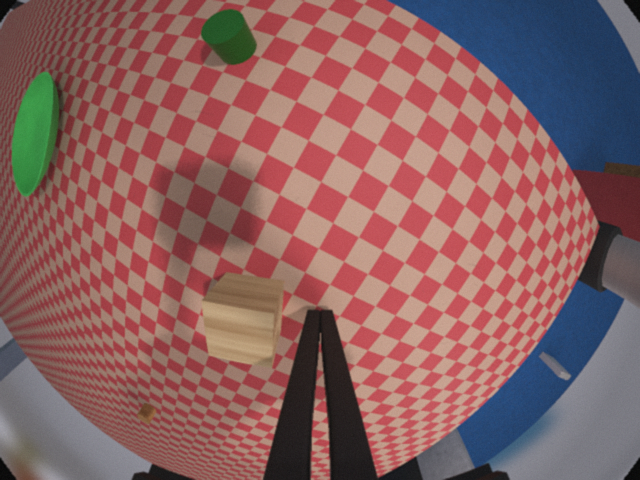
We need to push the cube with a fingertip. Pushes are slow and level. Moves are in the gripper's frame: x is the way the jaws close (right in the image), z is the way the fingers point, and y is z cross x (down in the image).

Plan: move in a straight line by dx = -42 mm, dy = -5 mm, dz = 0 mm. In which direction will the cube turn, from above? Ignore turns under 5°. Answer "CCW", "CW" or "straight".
straight

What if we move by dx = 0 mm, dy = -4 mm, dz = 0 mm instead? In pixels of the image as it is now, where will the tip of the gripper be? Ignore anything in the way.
(320, 312)
